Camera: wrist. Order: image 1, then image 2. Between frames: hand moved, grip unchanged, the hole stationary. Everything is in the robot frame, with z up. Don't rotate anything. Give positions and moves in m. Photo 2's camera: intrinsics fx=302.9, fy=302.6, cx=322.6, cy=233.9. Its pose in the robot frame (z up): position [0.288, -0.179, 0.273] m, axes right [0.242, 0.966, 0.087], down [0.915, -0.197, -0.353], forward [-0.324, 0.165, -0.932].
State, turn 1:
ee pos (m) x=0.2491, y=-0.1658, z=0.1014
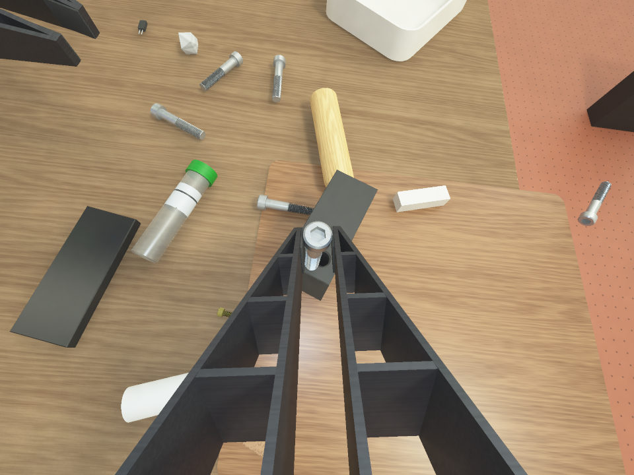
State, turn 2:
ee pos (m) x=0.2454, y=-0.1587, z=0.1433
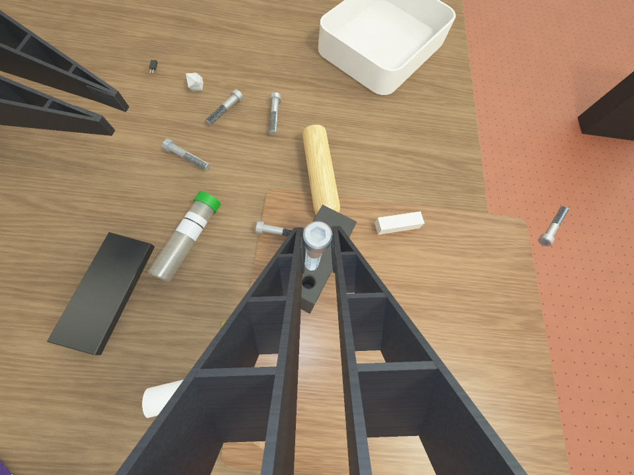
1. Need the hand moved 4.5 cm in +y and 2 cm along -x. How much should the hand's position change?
x=-0.0200, y=0.0450, z=0.0000
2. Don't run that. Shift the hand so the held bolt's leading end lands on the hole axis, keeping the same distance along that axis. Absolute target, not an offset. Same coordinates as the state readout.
x=0.2468, y=-0.1590, z=0.1433
